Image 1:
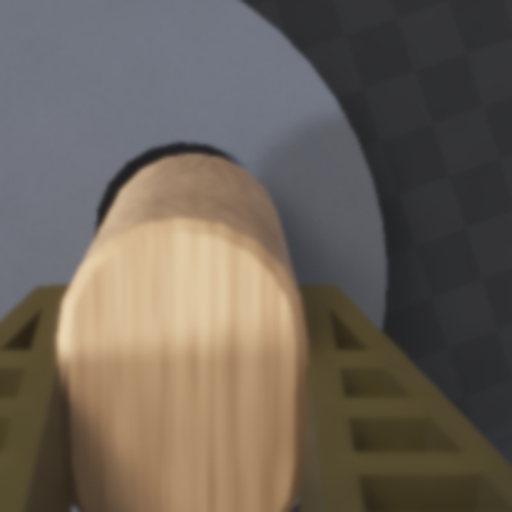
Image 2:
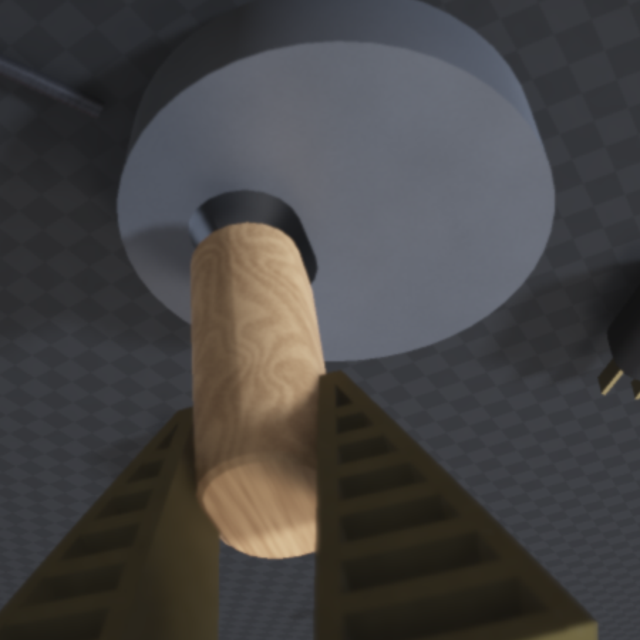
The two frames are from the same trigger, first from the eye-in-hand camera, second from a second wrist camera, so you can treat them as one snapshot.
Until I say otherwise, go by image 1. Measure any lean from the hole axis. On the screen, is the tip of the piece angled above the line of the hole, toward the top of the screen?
Yes
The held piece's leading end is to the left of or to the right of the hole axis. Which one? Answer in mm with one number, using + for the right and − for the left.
0.0
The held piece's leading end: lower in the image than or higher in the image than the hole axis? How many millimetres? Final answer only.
0.0 mm
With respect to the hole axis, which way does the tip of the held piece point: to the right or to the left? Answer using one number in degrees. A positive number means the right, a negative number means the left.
7
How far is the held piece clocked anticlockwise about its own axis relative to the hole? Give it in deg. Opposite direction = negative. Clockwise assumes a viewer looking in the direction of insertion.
-3
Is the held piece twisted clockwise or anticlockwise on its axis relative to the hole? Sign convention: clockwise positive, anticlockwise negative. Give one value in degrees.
3
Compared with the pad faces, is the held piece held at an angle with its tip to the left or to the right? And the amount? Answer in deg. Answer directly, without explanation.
0°
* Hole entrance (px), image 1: (187, 273)
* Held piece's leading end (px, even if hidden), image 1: (193, 282)
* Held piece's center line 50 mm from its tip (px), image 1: (184, 381)
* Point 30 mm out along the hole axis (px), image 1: (210, 305)
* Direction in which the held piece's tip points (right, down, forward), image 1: [-0.02, -0.28, 0.96]
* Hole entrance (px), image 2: (254, 250)
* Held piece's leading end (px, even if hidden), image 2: (253, 281)
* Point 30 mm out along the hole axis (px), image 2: (249, 356)
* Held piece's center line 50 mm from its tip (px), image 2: (271, 473)
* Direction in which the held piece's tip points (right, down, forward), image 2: [-0.10, -0.82, 0.57]
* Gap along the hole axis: 9.6 mm
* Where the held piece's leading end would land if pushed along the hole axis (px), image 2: (254, 250)
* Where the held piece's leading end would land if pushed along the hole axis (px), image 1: (187, 273)
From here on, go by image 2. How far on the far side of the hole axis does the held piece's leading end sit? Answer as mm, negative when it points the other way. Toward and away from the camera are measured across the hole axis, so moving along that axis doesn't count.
0.0
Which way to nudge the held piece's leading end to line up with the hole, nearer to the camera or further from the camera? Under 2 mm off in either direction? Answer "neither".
neither
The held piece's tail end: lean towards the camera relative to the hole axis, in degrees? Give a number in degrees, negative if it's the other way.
5
